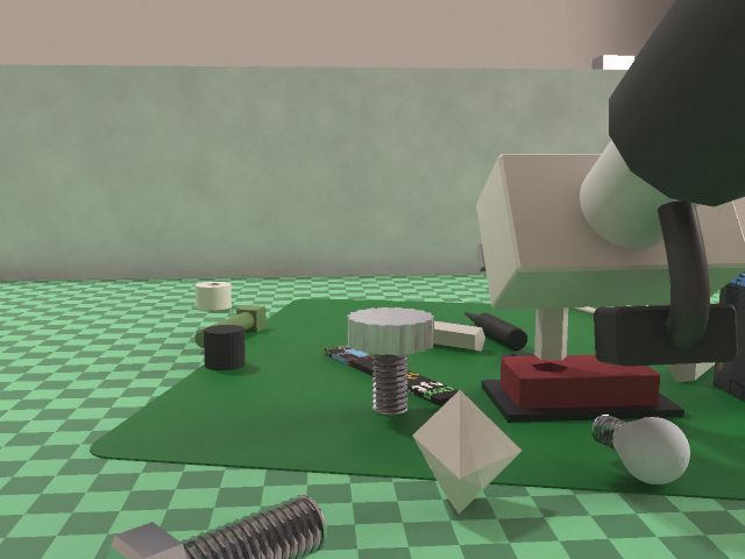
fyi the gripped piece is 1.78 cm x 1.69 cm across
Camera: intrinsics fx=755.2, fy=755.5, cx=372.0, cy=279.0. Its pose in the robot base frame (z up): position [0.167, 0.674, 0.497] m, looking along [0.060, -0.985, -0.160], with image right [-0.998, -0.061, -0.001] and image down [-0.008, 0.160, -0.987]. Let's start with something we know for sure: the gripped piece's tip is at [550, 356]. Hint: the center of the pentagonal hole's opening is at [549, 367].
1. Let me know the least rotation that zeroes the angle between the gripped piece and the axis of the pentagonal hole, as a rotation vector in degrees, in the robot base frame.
[0, 0, 0]
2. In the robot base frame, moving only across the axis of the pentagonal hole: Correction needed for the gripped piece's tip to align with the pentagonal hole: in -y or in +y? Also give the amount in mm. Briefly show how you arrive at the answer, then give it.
Move right ≈ -0.3 mm, along [-0.98, 0.18, 0.00]
Move away from the camera ≈ 1.3 mm, along [-0.18, -0.98, 0.00]
y: -0.3 × 0.18 + 1.3 × -0.98 = -1.3 mm
Answer: -y, 1.3 mm
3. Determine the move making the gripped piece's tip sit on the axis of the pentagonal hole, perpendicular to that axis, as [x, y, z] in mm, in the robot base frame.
[0.1, -1.3, 0.0]
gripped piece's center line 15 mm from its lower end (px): [551, 330]
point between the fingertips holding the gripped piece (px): [549, 298]
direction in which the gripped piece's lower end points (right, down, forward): [0.00, 0.99, 0.16]
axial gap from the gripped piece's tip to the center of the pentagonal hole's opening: 6.5 mm
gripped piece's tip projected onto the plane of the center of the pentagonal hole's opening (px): [550, 367]
